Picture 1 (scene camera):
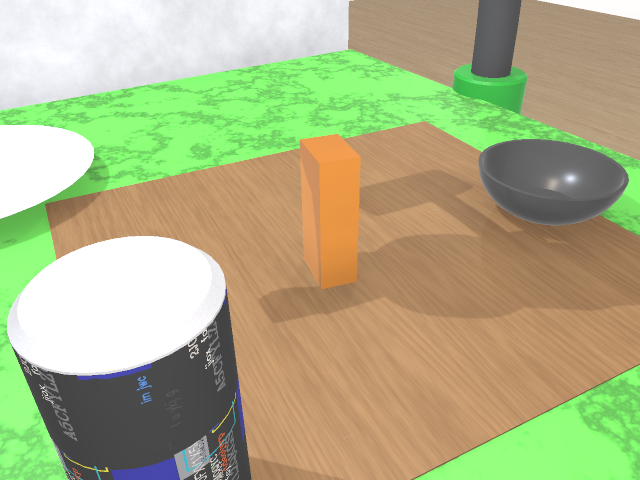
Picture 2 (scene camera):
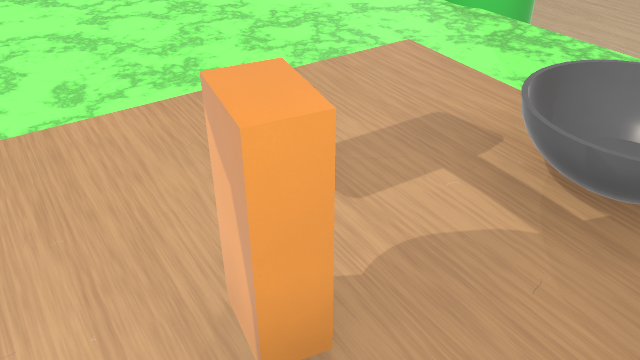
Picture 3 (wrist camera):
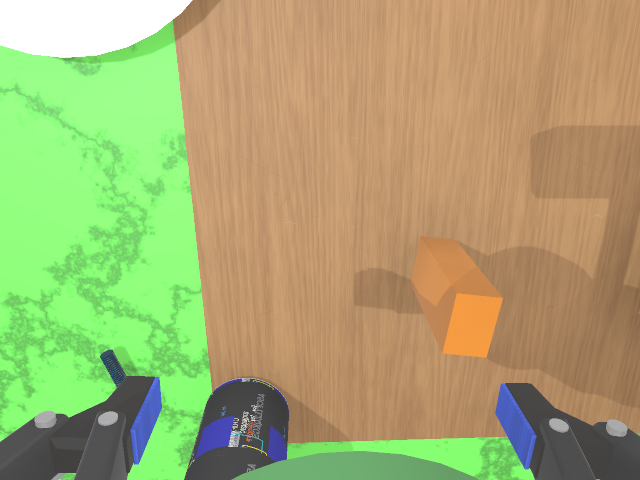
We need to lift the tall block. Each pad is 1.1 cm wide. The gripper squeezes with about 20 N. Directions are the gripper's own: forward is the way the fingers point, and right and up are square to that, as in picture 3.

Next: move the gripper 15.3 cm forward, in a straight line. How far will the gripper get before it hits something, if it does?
All the way

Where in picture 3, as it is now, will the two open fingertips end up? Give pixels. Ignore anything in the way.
(233, 225) and (403, 230)

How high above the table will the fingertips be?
5.5 cm

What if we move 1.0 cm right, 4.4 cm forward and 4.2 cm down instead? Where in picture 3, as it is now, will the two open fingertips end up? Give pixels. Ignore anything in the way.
(222, 409) and (465, 413)

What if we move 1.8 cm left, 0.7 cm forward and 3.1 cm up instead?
(95, 284) and (445, 293)

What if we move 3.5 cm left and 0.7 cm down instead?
(42, 409) and (380, 414)

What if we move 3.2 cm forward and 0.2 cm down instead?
(186, 339) and (464, 345)

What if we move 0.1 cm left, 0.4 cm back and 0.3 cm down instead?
(155, 410) and (499, 415)

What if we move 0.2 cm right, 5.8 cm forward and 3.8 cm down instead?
(210, 380) and (440, 384)

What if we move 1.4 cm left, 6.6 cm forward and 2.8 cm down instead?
(175, 349) and (402, 354)
